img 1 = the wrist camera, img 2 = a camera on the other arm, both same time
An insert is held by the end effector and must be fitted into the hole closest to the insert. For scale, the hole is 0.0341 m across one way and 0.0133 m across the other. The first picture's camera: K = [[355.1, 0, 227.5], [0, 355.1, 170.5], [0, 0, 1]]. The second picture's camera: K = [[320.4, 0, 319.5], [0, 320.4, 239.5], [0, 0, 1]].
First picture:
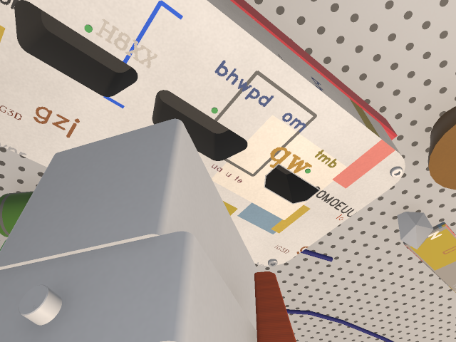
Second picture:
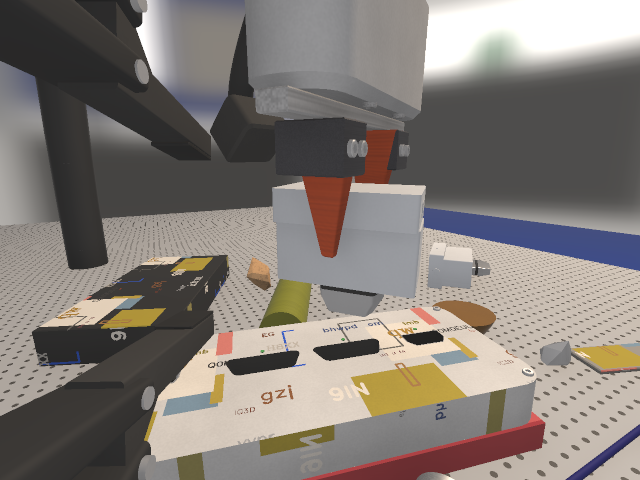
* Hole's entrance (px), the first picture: (197, 130)
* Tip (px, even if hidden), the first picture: (182, 179)
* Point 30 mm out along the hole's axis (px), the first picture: (192, 195)
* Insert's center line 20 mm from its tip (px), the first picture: (174, 238)
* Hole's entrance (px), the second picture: (349, 349)
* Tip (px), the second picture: (348, 310)
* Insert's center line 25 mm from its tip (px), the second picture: (349, 258)
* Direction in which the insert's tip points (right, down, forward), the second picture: [-0.01, 0.97, 0.26]
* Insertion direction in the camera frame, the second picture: [0.02, 0.98, 0.21]
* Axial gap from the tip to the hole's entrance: 22 mm
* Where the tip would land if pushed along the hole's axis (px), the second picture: (348, 353)
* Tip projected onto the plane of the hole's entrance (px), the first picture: (187, 135)

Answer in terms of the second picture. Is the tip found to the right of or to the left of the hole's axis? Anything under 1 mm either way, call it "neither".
neither

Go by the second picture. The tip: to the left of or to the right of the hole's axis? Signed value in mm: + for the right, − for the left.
0

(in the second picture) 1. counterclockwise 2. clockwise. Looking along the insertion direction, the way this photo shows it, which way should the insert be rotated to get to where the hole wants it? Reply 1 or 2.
1

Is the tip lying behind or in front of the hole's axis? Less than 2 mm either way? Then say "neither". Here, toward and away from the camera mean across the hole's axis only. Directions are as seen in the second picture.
In front

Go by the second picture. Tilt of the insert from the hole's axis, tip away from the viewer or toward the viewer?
Away

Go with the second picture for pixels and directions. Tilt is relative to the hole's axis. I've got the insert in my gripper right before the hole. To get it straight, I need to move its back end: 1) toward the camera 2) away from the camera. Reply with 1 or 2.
2

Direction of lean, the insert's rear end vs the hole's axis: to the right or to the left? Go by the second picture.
Right

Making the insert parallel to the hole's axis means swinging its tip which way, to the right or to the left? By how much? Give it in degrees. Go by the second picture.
2 degrees right
